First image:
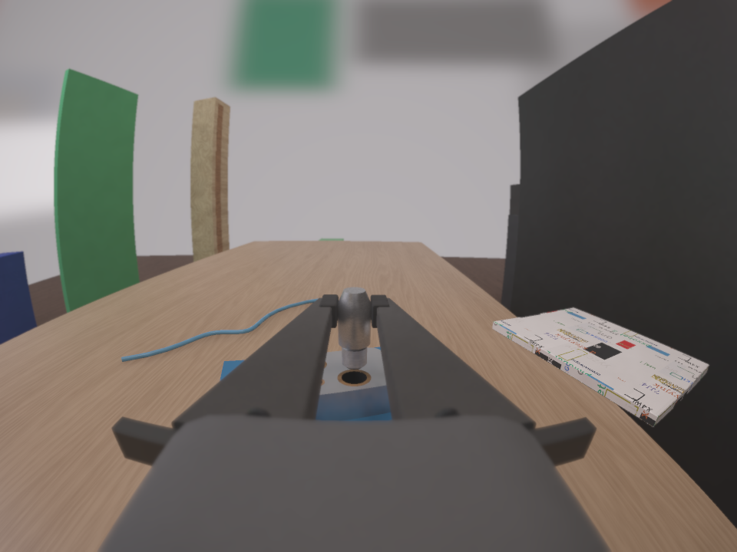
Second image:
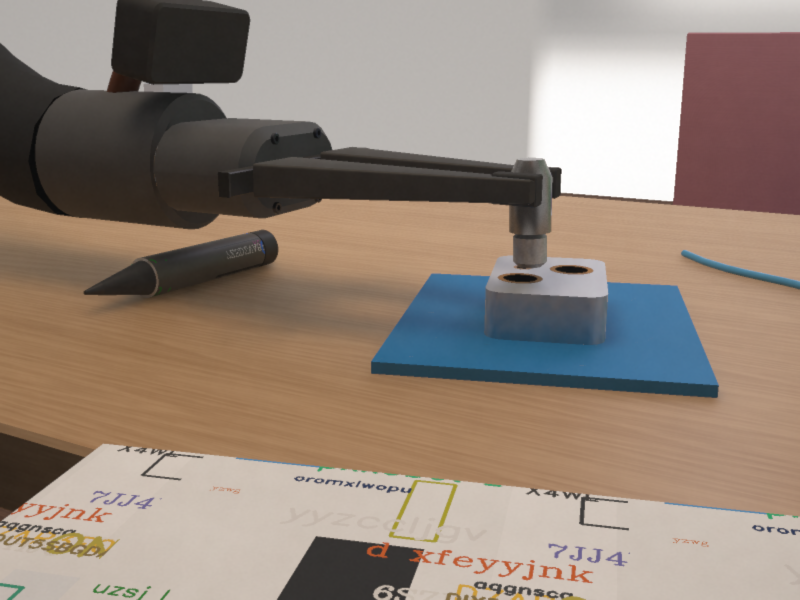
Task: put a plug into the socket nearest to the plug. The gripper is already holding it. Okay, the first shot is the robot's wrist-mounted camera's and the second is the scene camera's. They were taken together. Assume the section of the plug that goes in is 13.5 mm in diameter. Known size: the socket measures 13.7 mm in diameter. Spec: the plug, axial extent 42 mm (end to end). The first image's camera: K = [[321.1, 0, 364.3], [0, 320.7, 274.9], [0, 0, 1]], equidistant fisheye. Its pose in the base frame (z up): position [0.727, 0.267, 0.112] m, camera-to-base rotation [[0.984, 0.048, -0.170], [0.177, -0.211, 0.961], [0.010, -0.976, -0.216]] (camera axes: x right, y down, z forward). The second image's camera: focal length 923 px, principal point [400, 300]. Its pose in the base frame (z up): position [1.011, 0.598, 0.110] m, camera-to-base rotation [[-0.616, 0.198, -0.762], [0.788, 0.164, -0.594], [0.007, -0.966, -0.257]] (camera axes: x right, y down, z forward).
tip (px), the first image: [354, 365]
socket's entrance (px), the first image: [354, 377]
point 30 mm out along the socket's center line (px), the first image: [354, 325]
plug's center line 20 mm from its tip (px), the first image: [354, 331]
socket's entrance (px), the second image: [520, 278]
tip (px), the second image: [529, 265]
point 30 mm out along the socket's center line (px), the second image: [523, 204]
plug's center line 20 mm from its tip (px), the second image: [530, 216]
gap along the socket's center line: 5.5 mm
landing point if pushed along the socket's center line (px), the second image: [529, 279]
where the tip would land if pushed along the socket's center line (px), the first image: [354, 374]
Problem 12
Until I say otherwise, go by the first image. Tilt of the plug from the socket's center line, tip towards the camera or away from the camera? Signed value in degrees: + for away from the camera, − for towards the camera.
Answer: 2
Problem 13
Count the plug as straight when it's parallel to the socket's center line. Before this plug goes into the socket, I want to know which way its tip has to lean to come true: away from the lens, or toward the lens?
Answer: Toward the lens
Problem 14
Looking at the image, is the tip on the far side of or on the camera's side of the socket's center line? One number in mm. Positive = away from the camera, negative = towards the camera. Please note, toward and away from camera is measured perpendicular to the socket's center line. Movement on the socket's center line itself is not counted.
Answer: 3.8
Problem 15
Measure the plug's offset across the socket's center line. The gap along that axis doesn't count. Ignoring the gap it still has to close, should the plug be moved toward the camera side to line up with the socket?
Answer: Yes
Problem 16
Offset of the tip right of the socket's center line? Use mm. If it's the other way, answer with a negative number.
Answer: 0.1
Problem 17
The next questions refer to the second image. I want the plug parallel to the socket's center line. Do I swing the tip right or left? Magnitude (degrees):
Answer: 2 deg left
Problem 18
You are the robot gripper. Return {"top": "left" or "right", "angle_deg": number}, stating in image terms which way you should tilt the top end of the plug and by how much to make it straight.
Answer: {"top": "right", "angle_deg": 2}
